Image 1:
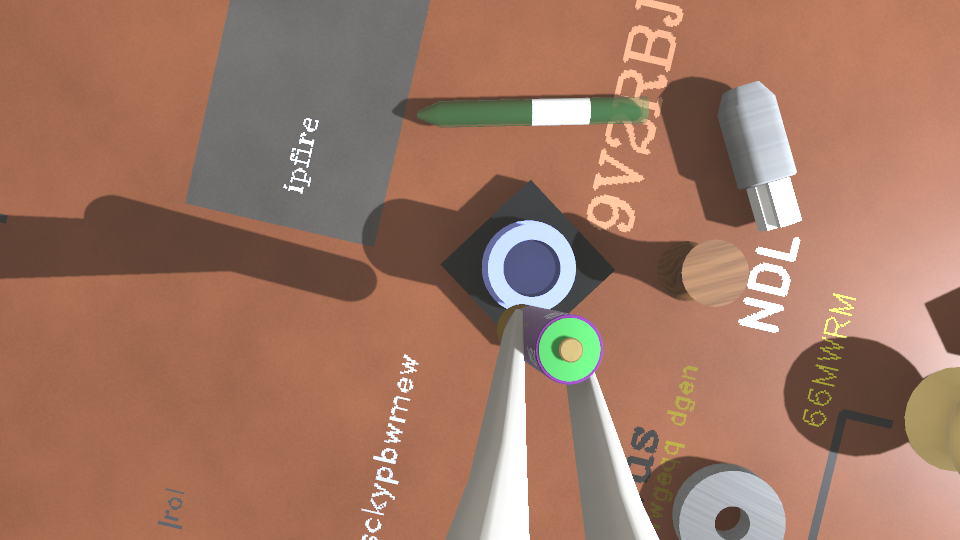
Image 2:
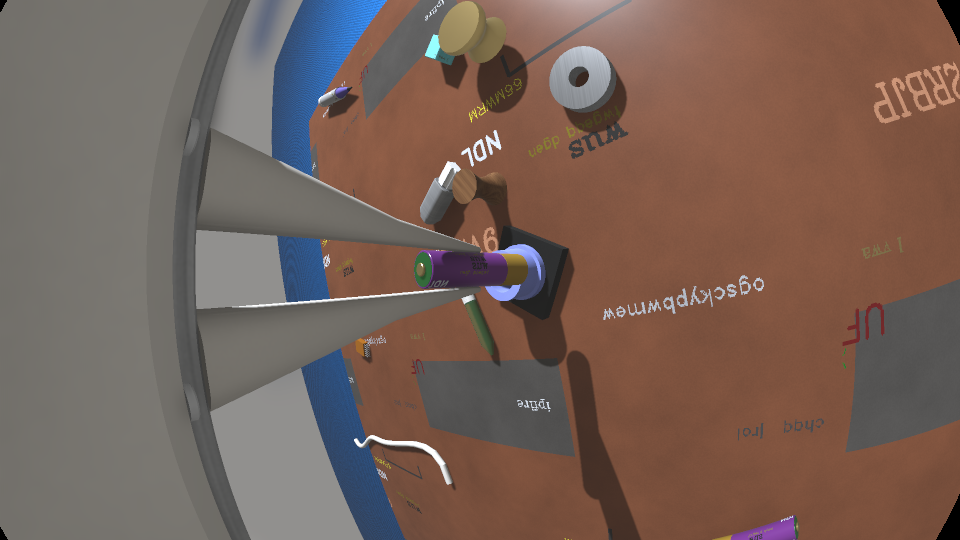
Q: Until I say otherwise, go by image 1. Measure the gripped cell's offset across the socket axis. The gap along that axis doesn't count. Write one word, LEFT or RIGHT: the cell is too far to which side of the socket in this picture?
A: LEFT
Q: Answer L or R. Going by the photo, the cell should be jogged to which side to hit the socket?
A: R
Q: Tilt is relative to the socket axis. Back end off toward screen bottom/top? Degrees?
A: Toward screen top, 2°
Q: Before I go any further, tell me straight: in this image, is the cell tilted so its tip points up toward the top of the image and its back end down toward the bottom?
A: No
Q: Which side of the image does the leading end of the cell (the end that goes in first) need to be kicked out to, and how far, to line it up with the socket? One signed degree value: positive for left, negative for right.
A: -8°
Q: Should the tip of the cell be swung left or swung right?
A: It should be swung right.
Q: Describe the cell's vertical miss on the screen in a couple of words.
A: Too far down
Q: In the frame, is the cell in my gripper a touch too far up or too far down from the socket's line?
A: down
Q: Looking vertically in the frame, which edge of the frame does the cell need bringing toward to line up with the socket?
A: The top edge
